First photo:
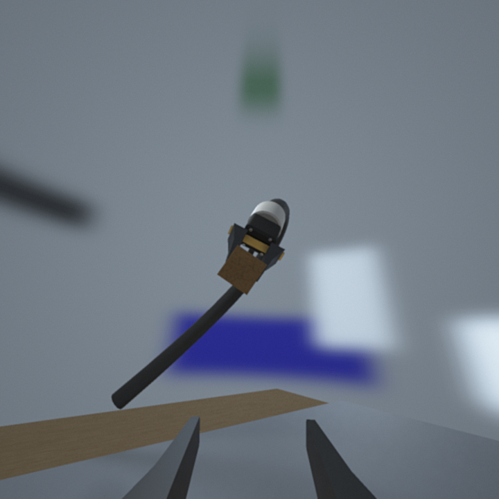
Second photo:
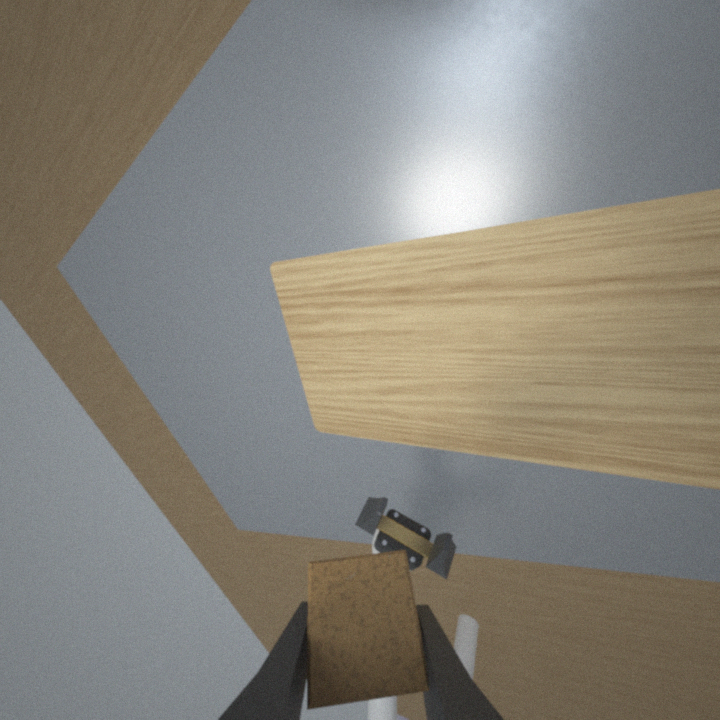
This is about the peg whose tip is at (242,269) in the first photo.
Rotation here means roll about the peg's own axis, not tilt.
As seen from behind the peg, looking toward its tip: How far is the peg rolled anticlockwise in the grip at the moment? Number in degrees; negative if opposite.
7

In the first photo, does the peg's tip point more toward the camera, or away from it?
Toward

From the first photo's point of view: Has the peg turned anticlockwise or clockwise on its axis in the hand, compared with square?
Clockwise

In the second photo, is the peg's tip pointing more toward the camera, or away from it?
Away
